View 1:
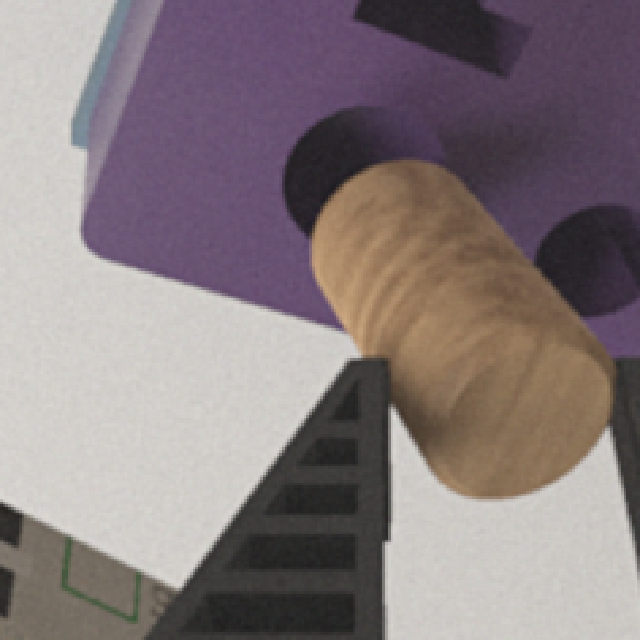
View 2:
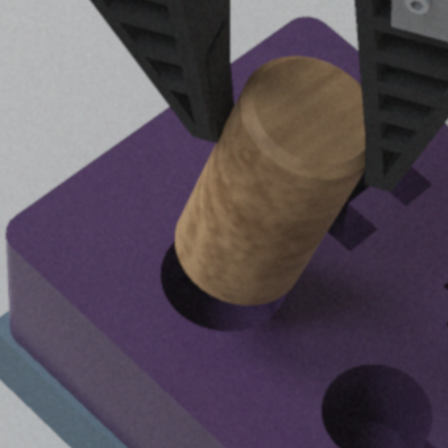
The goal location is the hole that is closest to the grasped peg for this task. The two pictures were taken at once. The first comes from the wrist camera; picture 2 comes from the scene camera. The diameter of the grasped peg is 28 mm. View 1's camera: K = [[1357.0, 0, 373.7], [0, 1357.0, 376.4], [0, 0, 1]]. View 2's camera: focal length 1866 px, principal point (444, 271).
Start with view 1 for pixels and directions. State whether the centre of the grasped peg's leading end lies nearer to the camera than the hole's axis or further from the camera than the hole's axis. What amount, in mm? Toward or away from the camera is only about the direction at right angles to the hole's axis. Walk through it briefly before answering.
View 1: leading end at (391, 235), hole at (365, 182)
View 2: leading end at (237, 251), hole at (225, 276)
Let g be the gap along the axis, d the offset away from view 1's camera, and s the offset to the right in view 1
s ≈ 1.9 mm
In view 1 it looks 9.2 mm out along the axis: 0.49 g + 0.87 d - 0.01 s = 9.2
In view 2 it looks 5.4 mm out along the axis: 0.54 g - 0.84 d - 0.03 s = 5.4
Solving: g = 14.2 mm, d = 2.6 mm
Final answer: further, 2.6 mm
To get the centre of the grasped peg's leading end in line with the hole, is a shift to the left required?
yes
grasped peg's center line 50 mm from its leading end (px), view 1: (515, 406)
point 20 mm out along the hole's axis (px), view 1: (381, 243)
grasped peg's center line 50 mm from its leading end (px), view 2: (308, 122)
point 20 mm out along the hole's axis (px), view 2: (232, 225)
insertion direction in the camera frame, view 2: [-0.17, 0.53, 0.83]
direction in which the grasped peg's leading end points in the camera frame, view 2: [-0.36, 0.49, 0.80]
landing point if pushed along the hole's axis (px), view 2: (231, 287)
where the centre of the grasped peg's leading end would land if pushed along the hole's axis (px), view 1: (379, 192)
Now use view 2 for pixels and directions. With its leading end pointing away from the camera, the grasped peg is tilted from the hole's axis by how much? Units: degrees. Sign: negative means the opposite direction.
1
